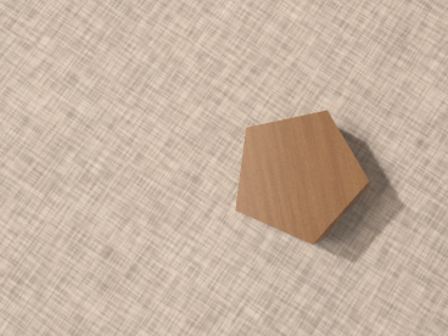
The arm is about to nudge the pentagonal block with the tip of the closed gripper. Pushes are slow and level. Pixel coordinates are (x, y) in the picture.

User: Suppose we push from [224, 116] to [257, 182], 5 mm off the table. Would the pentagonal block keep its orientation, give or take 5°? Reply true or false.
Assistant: false
